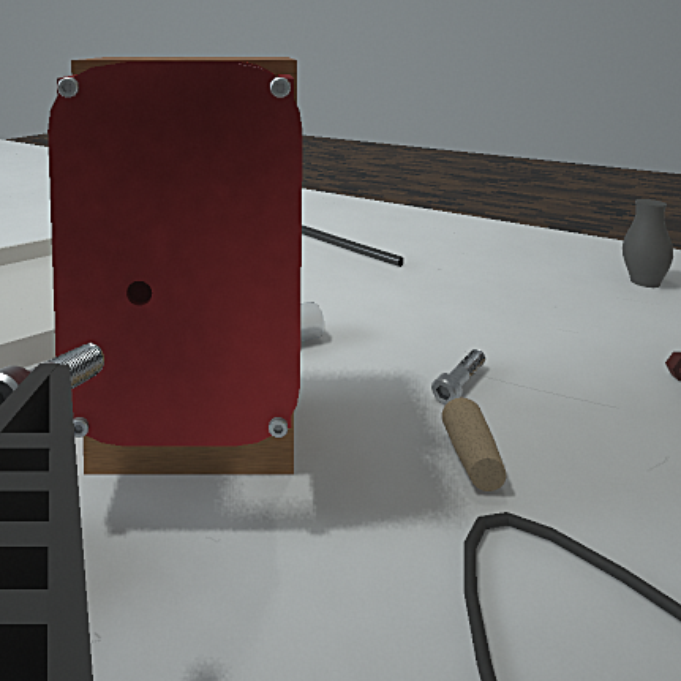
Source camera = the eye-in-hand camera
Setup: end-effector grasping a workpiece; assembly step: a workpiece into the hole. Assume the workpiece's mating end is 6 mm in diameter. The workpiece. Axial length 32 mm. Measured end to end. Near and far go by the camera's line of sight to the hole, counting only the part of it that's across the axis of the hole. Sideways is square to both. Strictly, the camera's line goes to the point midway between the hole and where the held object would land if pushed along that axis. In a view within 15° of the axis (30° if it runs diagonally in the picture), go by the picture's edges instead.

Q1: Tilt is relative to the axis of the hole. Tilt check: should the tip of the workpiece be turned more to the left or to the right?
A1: left
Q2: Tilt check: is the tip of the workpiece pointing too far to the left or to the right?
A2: right
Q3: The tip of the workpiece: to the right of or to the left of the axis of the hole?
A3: Left
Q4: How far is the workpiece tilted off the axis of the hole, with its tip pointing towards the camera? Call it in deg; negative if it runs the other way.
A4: -12.9
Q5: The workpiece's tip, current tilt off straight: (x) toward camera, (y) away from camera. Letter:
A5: y
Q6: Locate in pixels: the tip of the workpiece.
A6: (90, 359)
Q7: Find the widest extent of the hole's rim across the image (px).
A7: 26 px
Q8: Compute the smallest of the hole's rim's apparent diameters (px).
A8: 24 px
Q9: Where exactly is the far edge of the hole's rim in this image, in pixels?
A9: (134, 304)
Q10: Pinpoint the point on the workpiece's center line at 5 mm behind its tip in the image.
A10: (78, 365)
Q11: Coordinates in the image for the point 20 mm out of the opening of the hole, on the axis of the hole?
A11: (121, 333)
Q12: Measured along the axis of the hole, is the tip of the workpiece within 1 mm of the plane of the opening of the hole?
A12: No
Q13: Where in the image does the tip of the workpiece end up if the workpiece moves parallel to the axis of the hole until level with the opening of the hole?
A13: (127, 285)
